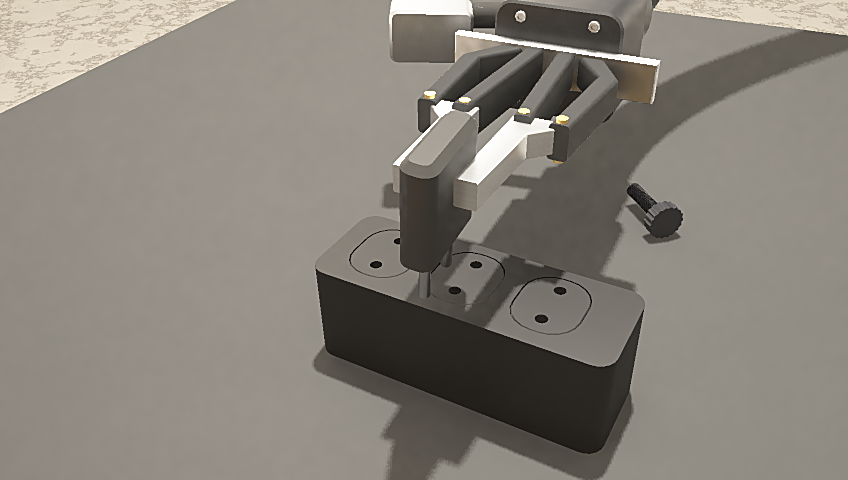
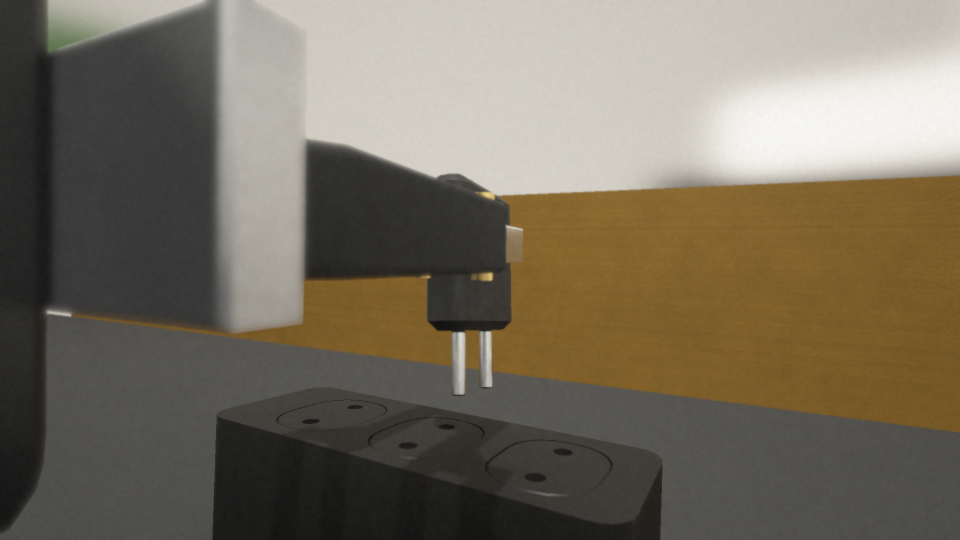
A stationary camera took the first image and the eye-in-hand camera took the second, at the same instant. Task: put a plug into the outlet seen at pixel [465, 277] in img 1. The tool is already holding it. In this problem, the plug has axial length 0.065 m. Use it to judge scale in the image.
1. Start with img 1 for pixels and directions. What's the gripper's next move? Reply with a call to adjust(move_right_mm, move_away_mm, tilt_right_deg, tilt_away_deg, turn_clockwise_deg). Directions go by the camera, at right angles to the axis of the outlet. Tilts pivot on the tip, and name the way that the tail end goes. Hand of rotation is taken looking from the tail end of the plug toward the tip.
adjust(11.8, 13.9, -2, 6, 3)
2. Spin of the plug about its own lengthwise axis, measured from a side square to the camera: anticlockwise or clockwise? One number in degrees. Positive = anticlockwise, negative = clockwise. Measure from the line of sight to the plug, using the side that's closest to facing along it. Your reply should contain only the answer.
-24
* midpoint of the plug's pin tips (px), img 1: [435, 279]
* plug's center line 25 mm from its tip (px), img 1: [437, 229]
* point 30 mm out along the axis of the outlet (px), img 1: [466, 214]
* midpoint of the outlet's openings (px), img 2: [428, 435]
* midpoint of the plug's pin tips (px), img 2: [472, 391]
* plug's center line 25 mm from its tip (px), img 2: [472, 310]
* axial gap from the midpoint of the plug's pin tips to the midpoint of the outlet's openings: 9.6 mm
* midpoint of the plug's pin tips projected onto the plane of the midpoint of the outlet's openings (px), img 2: [471, 422]
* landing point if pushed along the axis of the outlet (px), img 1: [435, 299]
